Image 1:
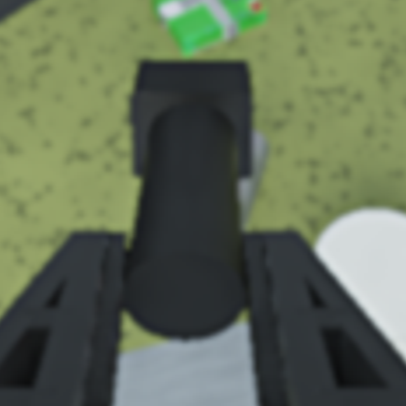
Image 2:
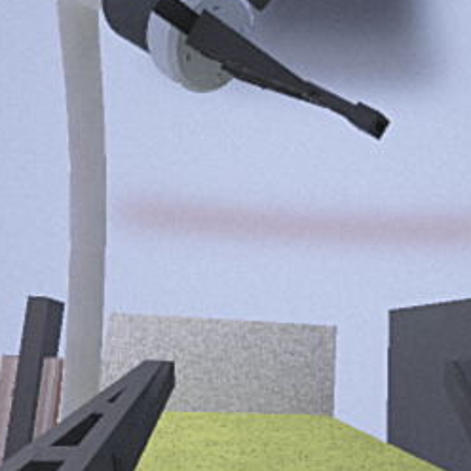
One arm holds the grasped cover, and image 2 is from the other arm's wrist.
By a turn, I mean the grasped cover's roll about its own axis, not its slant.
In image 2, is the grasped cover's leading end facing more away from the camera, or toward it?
toward

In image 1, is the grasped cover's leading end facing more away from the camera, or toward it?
away
